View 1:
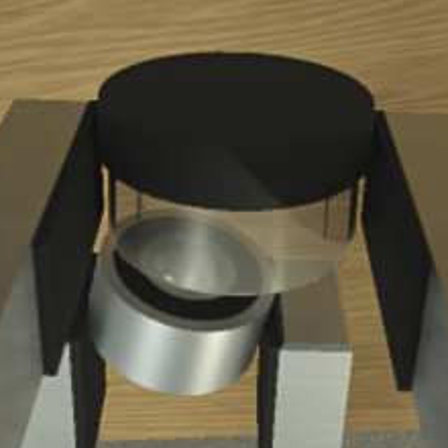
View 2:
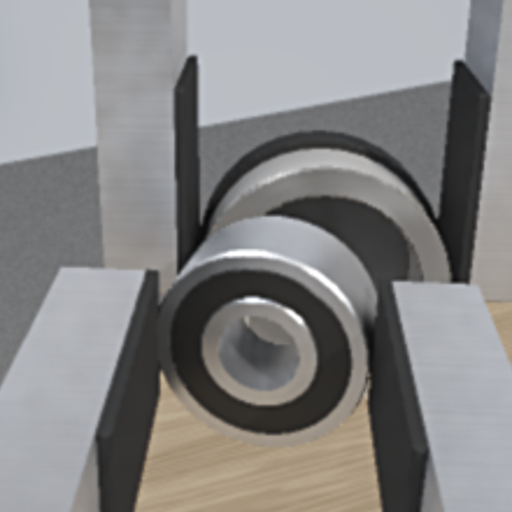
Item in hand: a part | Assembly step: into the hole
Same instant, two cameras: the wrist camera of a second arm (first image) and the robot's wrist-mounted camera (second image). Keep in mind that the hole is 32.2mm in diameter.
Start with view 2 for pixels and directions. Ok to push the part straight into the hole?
Not yet. Tilt the part's tail end 13° right and 5° to the near side, pivoting on its leading end. Move the part 7 mm right. Then guide it straight in.
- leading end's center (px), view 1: [188, 264]
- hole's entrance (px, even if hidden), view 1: [231, 223]
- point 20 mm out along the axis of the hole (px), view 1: [228, 325]
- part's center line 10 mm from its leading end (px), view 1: [176, 309]
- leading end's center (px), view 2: [278, 310]
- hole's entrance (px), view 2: [322, 291]
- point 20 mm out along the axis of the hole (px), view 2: [329, 342]
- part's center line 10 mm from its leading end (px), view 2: [263, 342]
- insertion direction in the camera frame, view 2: [0.03, -0.23, 0.97]
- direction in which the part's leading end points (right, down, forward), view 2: [0.24, -0.32, 0.92]
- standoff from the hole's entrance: 8 mm
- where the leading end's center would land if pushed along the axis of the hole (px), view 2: [278, 291]
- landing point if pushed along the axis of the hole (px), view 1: [189, 221]
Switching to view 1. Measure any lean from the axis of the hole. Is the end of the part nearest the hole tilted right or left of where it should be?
right
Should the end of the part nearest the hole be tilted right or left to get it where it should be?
left
